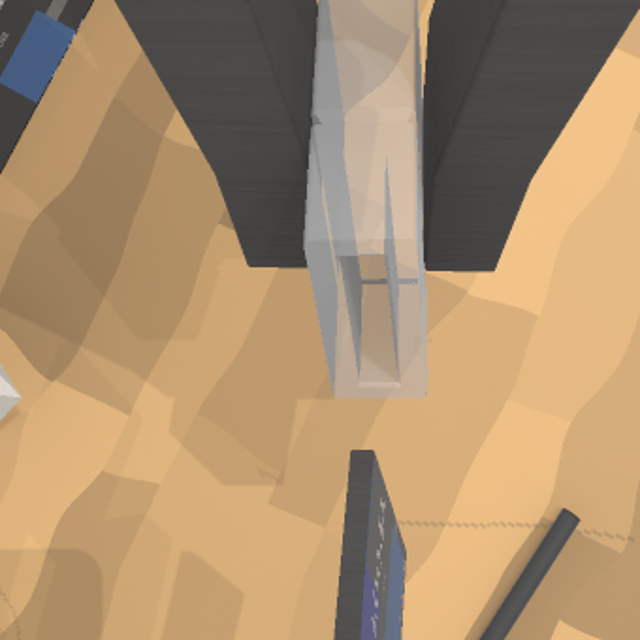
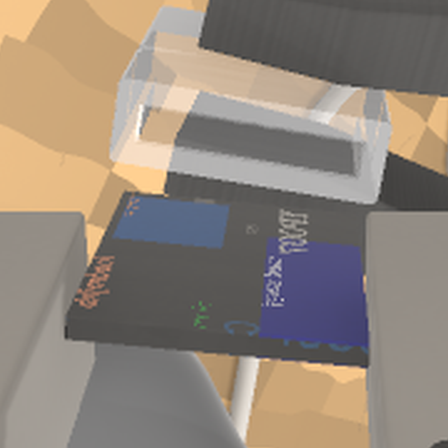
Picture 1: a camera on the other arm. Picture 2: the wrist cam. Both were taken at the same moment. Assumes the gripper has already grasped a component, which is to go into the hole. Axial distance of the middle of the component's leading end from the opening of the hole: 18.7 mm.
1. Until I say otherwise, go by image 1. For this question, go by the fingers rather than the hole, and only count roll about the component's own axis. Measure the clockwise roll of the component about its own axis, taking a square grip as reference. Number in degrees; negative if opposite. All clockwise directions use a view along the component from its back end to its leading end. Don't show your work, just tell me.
6
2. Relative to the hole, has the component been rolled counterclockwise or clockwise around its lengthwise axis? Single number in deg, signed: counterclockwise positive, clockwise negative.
4
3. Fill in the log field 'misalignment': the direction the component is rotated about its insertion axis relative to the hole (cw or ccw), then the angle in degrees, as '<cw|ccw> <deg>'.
ccw 4
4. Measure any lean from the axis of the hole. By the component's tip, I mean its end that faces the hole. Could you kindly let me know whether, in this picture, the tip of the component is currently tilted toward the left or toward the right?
The tip is tilted toward the right.
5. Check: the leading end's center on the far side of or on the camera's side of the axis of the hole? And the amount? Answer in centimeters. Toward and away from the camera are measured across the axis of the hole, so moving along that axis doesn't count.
0.01 cm to the camera's side
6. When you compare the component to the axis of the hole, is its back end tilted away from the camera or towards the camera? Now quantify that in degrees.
0°
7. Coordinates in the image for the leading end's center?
[380, 503]
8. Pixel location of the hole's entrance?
[370, 326]
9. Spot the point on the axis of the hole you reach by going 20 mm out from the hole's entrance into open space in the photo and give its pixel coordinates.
[366, 517]
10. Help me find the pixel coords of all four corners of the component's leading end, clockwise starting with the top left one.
[350, 448], [374, 449], [406, 549], [386, 548]
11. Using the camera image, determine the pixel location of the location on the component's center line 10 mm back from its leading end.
[373, 613]
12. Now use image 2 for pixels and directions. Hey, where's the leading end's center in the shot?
[239, 211]
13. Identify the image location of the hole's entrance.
[250, 142]
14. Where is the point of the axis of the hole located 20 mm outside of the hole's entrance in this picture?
[240, 204]
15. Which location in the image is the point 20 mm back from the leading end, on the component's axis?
[227, 284]
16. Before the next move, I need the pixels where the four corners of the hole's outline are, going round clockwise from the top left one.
[142, 106], [362, 143], [355, 177], [137, 140]
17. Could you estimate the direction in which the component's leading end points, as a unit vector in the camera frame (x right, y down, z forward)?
[-0.02, -0.23, 0.97]
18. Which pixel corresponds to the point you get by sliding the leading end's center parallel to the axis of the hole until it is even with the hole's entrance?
[248, 152]
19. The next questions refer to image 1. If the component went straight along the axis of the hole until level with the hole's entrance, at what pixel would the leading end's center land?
[383, 326]
